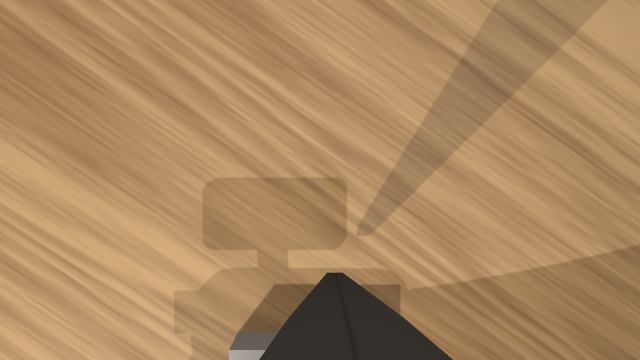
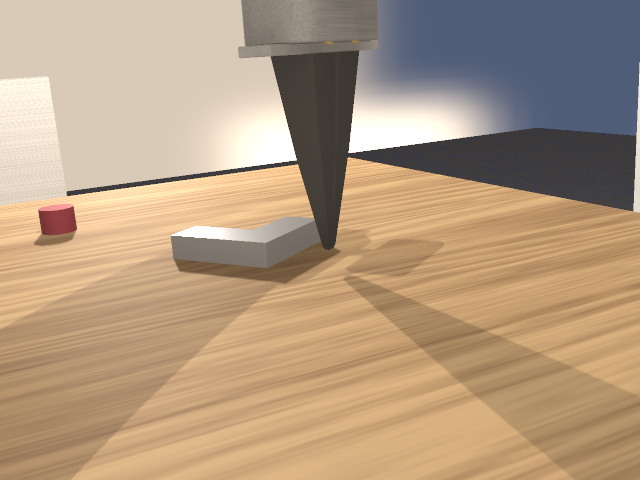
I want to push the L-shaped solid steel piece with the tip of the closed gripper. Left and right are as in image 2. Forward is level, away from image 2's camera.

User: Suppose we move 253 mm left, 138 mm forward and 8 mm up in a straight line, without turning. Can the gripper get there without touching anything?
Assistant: No.
